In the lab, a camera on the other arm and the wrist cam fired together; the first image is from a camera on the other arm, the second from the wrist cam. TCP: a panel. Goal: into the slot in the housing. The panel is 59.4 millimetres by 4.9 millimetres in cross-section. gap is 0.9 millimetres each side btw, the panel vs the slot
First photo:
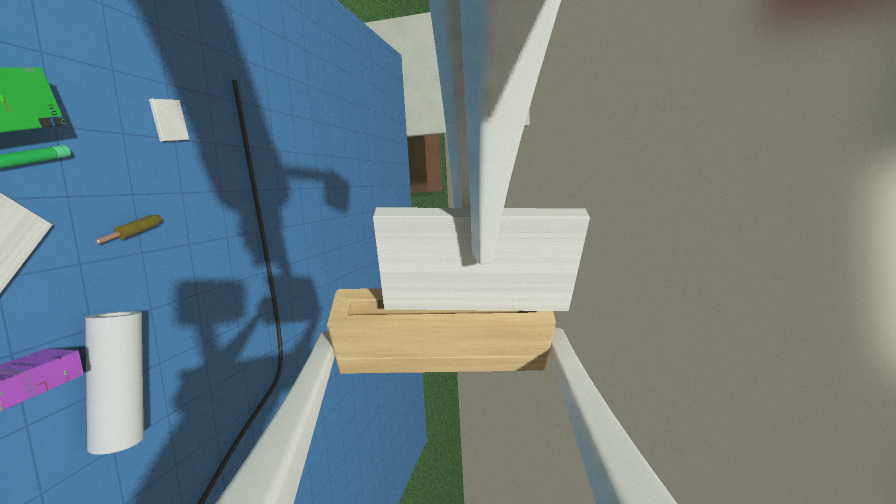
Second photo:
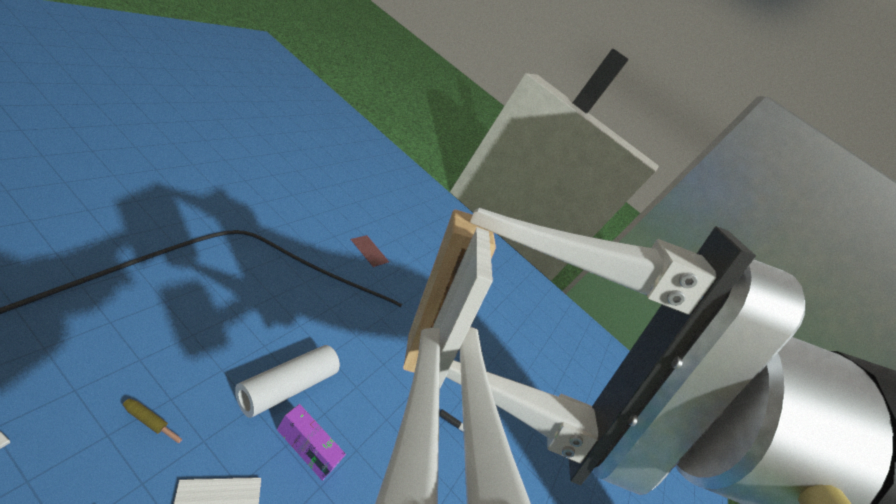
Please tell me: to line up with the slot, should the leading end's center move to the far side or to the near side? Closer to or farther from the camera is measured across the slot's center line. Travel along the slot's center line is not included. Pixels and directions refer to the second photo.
Far side
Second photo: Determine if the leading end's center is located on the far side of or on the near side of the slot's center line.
Near side
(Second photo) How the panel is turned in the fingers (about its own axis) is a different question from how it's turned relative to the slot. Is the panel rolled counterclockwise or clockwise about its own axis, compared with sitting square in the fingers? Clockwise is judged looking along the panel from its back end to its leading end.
Clockwise
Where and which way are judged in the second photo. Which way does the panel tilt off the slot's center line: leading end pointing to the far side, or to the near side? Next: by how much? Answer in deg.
1° to the far side
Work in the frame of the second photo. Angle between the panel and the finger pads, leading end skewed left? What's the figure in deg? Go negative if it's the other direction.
-4
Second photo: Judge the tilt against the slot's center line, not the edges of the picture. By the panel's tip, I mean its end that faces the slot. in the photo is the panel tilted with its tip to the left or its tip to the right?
right
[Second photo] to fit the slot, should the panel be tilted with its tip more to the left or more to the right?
left
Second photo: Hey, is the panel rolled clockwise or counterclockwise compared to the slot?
Clockwise
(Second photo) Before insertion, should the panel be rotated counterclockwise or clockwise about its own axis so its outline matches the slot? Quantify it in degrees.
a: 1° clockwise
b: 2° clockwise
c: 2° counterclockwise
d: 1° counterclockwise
c
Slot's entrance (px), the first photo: (441, 305)
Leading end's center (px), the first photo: (475, 305)
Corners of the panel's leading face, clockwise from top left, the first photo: (386, 299), (565, 301), (568, 311), (384, 309)
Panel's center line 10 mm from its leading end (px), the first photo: (476, 282)
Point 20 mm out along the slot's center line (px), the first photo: (440, 258)
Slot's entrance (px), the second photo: (445, 312)
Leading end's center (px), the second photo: (454, 291)
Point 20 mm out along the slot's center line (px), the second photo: (444, 344)
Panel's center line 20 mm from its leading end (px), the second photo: (452, 322)
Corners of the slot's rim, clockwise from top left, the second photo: (461, 248), (478, 253), (431, 367), (417, 363)
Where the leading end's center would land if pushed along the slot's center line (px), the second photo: (454, 291)
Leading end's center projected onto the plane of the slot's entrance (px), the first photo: (475, 306)
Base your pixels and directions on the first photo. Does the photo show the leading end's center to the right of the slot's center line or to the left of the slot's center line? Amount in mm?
11.2 mm right
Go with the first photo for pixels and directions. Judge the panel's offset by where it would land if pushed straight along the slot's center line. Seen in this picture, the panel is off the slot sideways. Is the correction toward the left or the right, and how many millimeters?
Toward the left, 11.2 mm
